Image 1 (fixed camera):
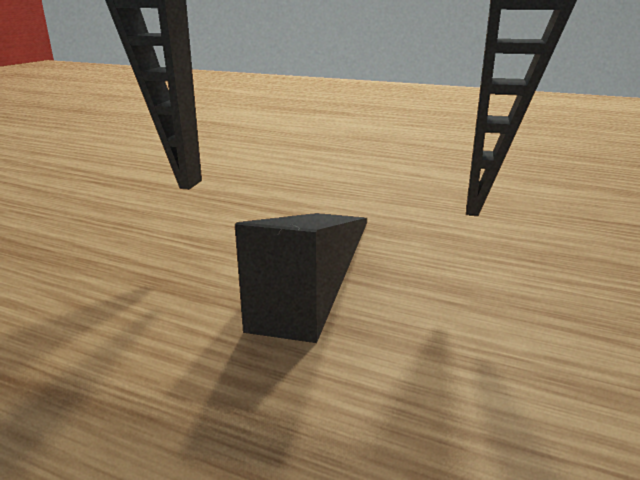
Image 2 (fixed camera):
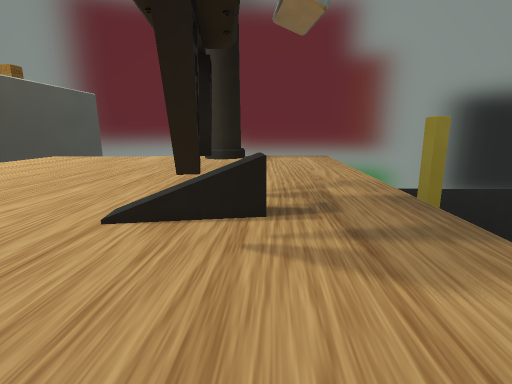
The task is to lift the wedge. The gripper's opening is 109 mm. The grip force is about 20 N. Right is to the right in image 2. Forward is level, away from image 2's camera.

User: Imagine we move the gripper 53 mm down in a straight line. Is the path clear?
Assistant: No.
